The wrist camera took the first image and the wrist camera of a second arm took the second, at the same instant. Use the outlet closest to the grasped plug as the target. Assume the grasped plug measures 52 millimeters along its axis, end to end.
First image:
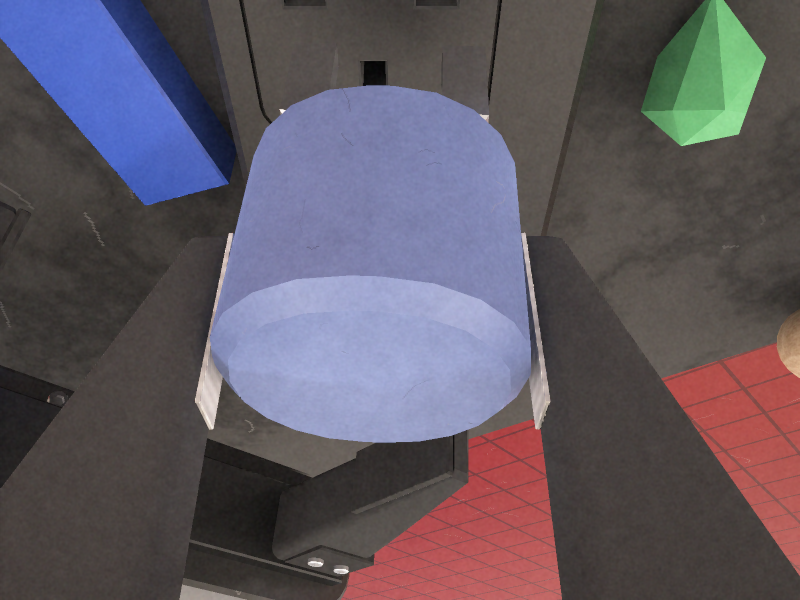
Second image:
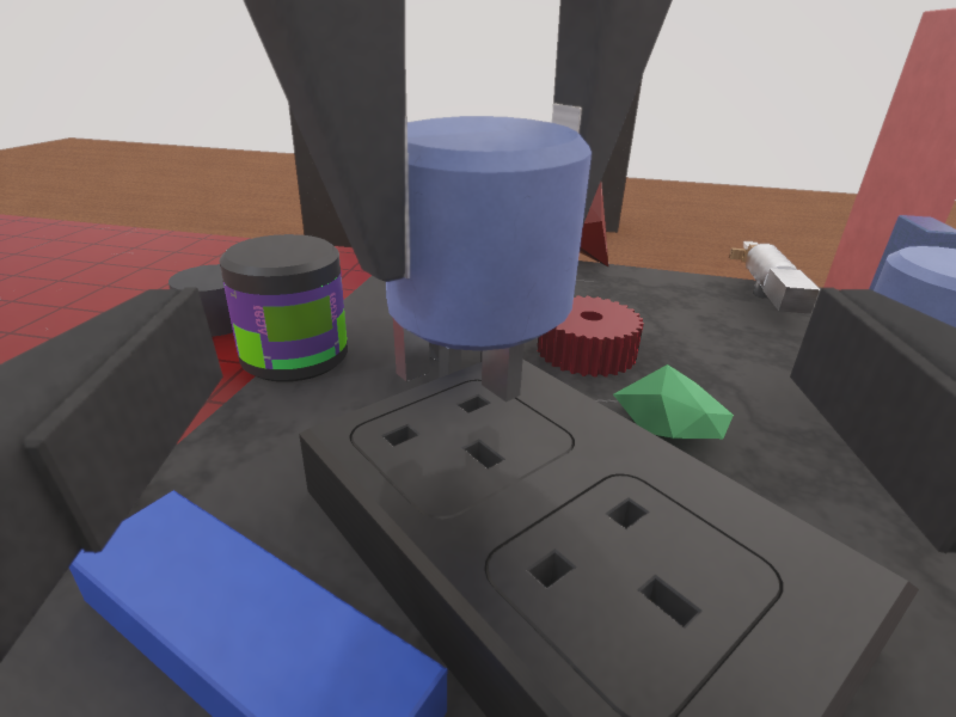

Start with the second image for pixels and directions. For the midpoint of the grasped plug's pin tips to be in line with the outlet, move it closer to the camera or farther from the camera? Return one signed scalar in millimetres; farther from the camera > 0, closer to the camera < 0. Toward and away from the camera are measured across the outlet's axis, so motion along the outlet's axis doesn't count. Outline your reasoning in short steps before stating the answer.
The second image: tip at [478, 376], outlet at [462, 437]
The first image: tip at [390, 105], outlet at [372, 46]
Let g be the gap along the axis, d the offset away from the second image's camera, and s the offset to the right in the second image
s ≈ 3.1 mm
In the second image it looks 13.5 mm out along the axis: 0.79 g + 0.61 d - 0.01 s = 13.5
In the first image it looks 8.9 mm out along the axis: 0.53 g - 0.69 d + 0.5 s = 8.9
Solving: g = 15.9 mm, d = 1.6 mm
Answer: -1.6
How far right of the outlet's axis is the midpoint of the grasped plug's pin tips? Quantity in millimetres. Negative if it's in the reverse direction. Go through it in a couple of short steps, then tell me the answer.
Tip at [478, 376], outlet at [462, 437]
Gap along the axis ≈ 15.9 mm
Pushed straight in, it lands at [475, 433]
Its miss has a component of 13.0 px right
Scale that way ≈ 4.23 px/mm
Offset = 13.0 / 4.23 = 3.1 mm
Answer: 3.1
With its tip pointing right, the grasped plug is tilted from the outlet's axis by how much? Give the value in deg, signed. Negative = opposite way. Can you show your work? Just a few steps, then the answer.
Tip at [478, 376]
50 mm back along its center line: [484, 141]
If it were straight, that would be at [487, 139]
The difference has a component of 3.5 px left
At about 5.61 px/mm, that's 3.5 / 5.61 = 0.6 mm
Its rear end leans asin(0.6 / 50) = 1° that way, so its tip points right
Answer: 1
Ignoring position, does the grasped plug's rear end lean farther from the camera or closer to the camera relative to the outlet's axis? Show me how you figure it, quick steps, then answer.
If it were straight, the grasped plug would be seen about 59° from end-on
It's seen about 56° from end-on
Its rear end leans 59 - 56 = 3° closer to the camera, so its tip points farther from the camera
Answer: closer
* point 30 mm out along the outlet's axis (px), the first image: [367, 160]
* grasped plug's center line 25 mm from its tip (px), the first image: [382, 219]
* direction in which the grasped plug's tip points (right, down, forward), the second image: [-0.02, 0.85, 0.53]
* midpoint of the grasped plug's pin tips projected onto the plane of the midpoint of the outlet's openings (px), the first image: [391, 50]
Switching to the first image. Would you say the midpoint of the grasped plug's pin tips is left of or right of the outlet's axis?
right
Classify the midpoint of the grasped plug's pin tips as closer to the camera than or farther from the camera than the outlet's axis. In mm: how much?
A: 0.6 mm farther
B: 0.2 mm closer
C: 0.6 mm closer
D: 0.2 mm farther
A
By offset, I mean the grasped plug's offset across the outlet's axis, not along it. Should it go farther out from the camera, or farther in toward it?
Farther in toward the camera, 0.6 mm.
